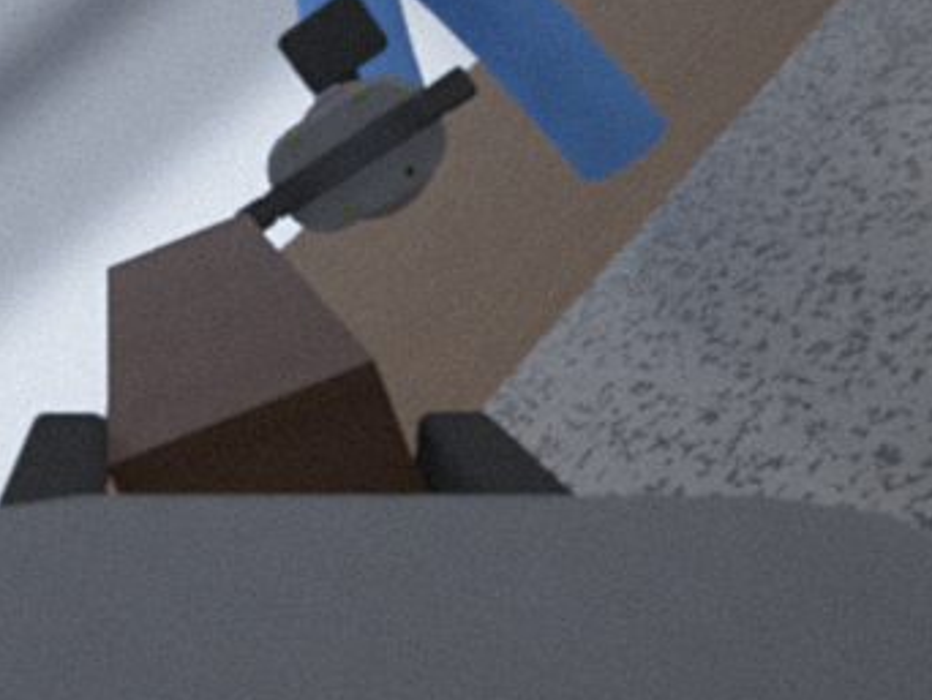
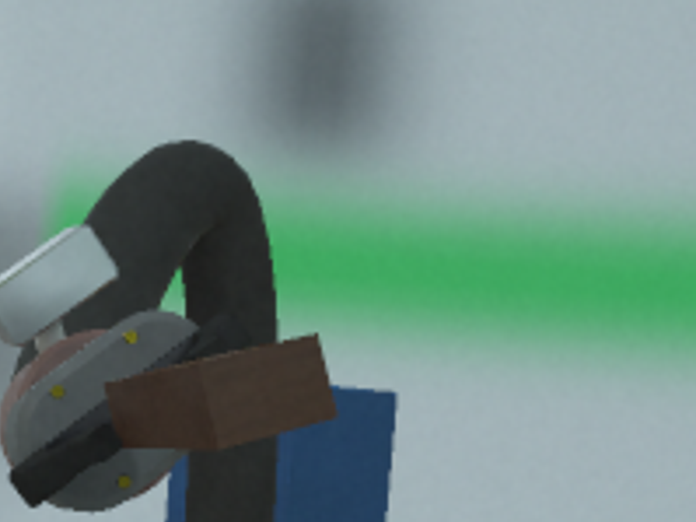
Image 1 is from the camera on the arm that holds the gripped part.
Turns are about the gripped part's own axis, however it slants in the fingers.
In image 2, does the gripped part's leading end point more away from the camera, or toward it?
Toward

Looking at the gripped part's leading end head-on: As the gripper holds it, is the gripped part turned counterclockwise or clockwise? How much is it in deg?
22° clockwise

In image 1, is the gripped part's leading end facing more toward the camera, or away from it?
Away
